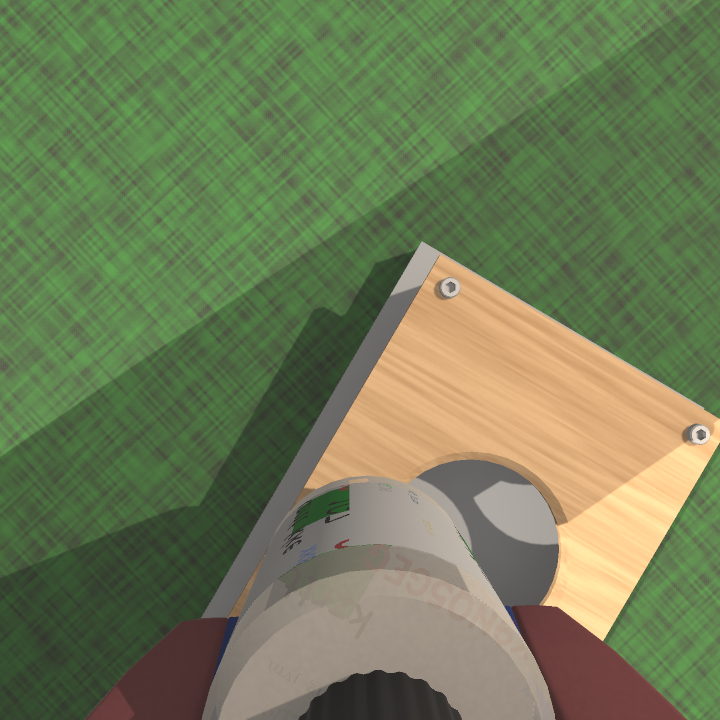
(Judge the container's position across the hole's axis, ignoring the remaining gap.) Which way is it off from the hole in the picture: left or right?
Left
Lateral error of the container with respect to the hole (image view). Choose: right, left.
Left
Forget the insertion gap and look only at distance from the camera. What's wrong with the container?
Too close to the camera.
